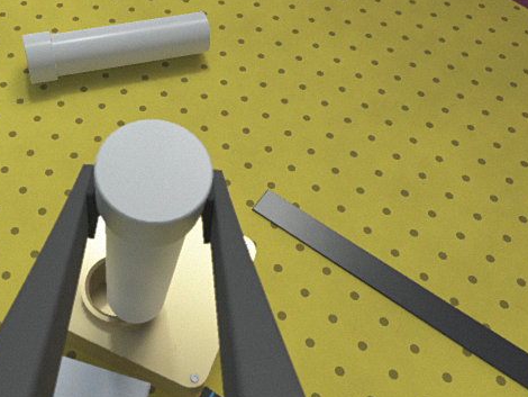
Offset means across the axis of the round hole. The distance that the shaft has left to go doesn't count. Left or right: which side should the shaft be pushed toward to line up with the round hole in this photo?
left
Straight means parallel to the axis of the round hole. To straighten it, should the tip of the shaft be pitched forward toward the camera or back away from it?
The tip should be pitched forward toward the camera.
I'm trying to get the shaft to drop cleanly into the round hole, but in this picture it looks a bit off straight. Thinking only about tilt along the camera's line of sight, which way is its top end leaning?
Toward the camera
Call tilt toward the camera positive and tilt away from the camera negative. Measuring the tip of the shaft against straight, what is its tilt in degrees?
-5°
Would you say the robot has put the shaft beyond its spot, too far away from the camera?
No
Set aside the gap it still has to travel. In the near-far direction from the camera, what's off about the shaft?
It's too near the camera.
